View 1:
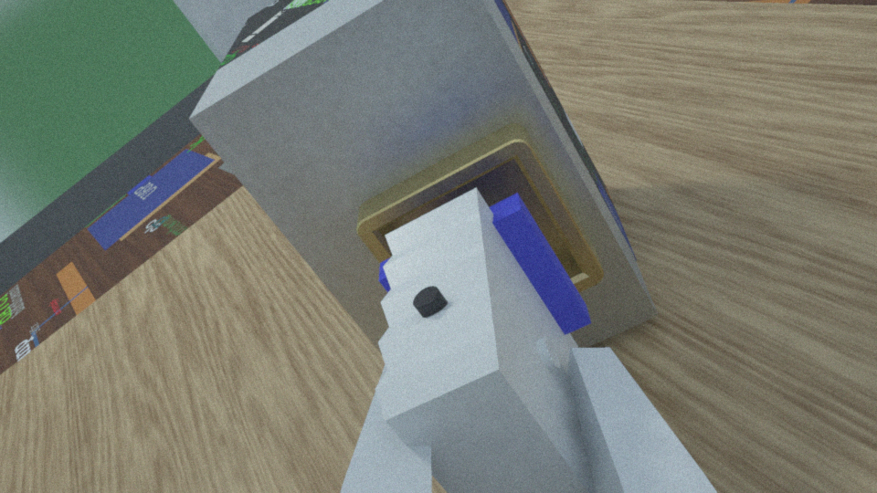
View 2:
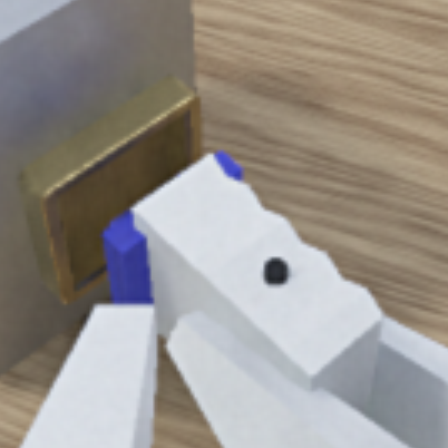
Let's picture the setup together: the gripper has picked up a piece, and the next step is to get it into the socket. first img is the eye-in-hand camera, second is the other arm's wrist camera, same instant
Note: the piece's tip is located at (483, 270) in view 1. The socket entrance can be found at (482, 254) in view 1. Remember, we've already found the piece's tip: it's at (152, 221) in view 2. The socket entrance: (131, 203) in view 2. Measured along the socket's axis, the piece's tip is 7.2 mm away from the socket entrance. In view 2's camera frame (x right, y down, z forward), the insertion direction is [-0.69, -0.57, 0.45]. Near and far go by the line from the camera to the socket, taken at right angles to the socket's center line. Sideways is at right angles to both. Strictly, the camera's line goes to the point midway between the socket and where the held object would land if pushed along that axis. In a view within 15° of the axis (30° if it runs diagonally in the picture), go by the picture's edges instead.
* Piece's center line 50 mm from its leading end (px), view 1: (505, 452)
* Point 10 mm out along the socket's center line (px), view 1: (486, 280)
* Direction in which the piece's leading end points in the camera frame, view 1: [-0.02, -0.54, 0.84]
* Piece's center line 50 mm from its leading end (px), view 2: (320, 380)
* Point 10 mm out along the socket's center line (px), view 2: (161, 231)
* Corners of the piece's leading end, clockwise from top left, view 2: (113, 220), (185, 170), (188, 223), (121, 272)
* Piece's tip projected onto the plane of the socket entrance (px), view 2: (131, 201)
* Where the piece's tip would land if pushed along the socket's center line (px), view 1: (481, 252)

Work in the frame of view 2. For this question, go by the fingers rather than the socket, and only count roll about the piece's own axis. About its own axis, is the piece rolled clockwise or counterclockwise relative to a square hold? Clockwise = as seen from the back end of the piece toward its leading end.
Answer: Counterclockwise

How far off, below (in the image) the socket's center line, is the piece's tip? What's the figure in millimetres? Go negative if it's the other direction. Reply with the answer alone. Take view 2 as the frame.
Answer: -0.2

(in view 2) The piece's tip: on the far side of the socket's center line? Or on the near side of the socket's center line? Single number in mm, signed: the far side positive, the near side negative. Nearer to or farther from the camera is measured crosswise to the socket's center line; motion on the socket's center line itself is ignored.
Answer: -0.6

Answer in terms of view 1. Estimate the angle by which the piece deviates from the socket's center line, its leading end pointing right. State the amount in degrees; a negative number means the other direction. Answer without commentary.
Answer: 0
